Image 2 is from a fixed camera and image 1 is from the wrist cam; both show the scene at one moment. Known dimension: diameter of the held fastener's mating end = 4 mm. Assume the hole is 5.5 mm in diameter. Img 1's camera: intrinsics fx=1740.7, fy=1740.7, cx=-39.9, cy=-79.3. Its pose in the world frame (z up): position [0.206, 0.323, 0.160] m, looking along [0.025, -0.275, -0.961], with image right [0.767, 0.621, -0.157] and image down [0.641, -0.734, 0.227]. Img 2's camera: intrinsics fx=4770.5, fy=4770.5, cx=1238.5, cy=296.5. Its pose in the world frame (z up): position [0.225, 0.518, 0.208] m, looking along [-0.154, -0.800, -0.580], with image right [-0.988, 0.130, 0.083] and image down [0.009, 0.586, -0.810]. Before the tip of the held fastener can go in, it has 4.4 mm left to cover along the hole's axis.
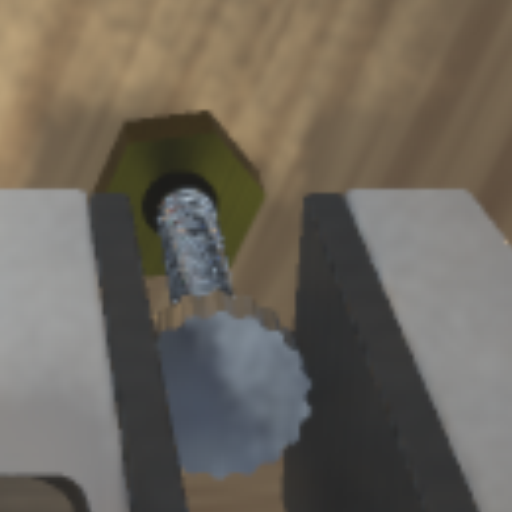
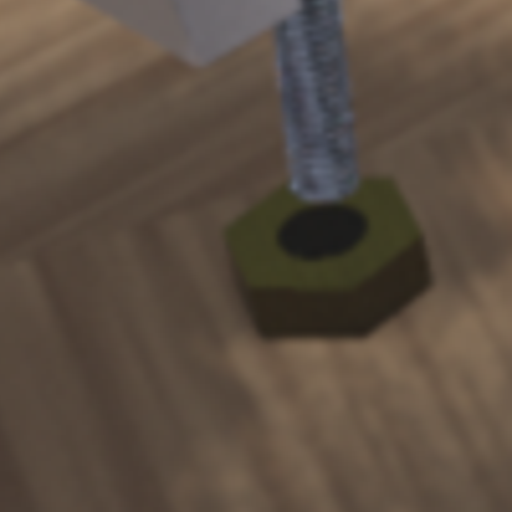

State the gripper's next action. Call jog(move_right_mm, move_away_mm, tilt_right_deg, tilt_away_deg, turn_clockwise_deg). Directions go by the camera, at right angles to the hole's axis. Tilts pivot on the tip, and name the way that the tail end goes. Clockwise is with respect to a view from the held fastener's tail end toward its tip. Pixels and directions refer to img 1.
jog(-0.3, 1.4, 1, 5, 0)
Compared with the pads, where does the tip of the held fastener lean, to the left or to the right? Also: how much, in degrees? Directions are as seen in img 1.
3 deg right
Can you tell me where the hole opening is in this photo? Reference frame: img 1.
(180, 205)
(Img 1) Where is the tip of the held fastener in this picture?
(186, 214)
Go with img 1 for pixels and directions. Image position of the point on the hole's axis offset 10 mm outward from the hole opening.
(195, 272)
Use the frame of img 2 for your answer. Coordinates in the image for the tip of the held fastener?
(325, 182)
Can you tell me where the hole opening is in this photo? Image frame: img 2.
(322, 231)
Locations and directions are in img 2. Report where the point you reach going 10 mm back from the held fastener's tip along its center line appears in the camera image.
(310, 47)
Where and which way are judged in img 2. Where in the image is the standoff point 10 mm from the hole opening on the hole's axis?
(293, 95)
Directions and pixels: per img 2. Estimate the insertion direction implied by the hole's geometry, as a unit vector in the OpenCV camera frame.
[0.05, 0.78, 0.63]
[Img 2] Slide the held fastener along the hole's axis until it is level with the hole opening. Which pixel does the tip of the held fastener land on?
(337, 241)
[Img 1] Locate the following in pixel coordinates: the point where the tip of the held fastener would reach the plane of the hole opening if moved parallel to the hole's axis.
(180, 187)
